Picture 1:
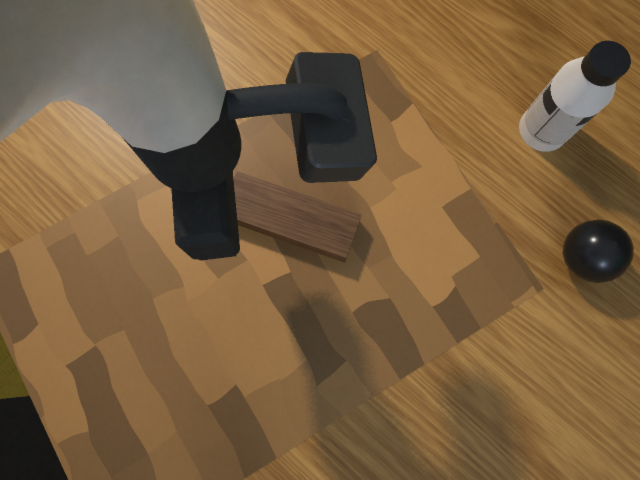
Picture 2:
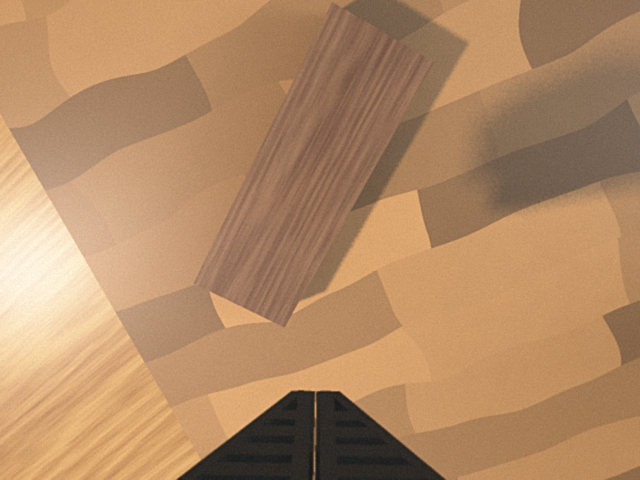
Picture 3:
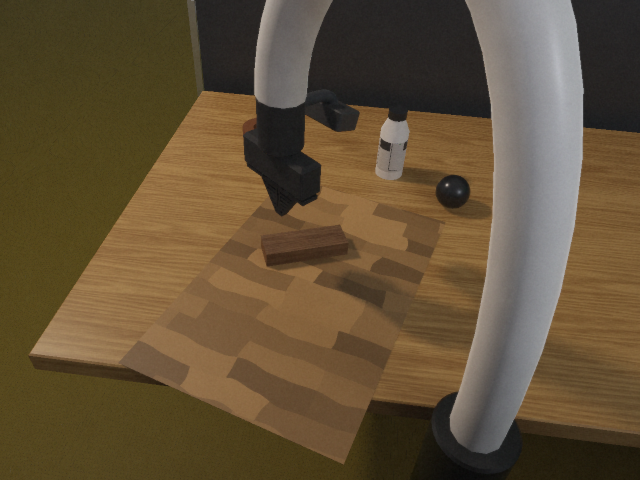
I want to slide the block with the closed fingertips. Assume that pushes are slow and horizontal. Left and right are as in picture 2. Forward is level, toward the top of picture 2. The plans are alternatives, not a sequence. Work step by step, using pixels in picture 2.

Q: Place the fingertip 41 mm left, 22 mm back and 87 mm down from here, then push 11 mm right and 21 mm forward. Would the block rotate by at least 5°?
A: Center of mass: [306, 176]
Path: [226, 327] to [250, 282]
The line of the push goes through the center of mass.
That leaves almost no lever to turn it.
Answer: No.

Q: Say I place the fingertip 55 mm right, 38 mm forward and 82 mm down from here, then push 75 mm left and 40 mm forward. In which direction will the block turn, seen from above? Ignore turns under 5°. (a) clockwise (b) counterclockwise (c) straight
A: Center of mass: [306, 176]
Path: [455, 197] to [264, 92]
Looking along the push, its line passes 21 mm right of the center of mass.
Pushing on the right turns it counterclockwise.
Answer: b

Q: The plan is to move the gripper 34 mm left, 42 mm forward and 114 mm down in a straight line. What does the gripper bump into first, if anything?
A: Path of the gripper's tip: [315, 404] to [245, 175]
Height above the table: 94 mm to -21 mm
After 80 mm, a finger hits the block at [262, 239].
Answer: The block

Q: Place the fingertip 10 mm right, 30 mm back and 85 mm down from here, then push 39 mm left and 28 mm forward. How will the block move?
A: Center of mass: [306, 176]
Path: [340, 345] to [249, 286]
Looking along the push, its line passes 54 mm left of the center of mass.
Pushing on the left turns it clockwise.
Answer: It slides, and turns clockwise by about 20° (seen from above).

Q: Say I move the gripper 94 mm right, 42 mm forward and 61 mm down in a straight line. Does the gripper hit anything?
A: Path of the gripper's tip: [315, 404] to [583, 195]
Height above the table: 94 mm to 33 mm
Nothing is in the way.
Answer: No

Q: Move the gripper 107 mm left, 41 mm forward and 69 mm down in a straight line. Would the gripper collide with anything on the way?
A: Path of the gripper's tip: [315, 404] to [30, 194]
Height above the table: 94 mm to 24 mm
Nothing is in the way.
Answer: No.

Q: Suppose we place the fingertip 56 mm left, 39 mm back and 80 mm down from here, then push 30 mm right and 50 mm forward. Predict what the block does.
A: Center of mass: [306, 176]
Path: [191, 371] to [255, 263]
The line of the push goes through the center of mass.
That leaves almost no lever to turn it.
Answer: It slides along with almost no turn.

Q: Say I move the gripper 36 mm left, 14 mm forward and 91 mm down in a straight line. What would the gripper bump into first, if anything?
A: Path of the gripper's tip: [315, 404] to [236, 247]
Height above the table: 94 mm to 3 mm
After 78 mm, a finger hits the block at [247, 277].
Answer: The block
